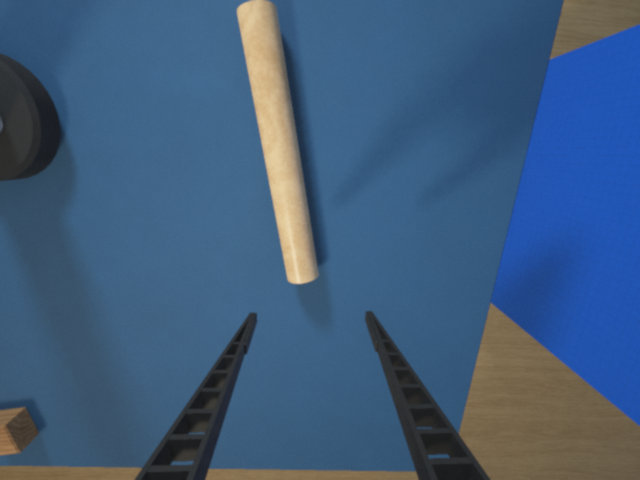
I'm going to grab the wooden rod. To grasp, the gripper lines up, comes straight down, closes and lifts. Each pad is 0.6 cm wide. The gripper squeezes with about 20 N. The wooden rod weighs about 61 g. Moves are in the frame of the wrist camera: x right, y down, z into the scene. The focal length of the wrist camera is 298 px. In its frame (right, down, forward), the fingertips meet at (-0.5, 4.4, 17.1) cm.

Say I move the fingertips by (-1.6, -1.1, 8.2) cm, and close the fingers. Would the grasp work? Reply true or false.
false

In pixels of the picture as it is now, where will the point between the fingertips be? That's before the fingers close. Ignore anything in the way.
(295, 278)

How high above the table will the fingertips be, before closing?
1.0 cm
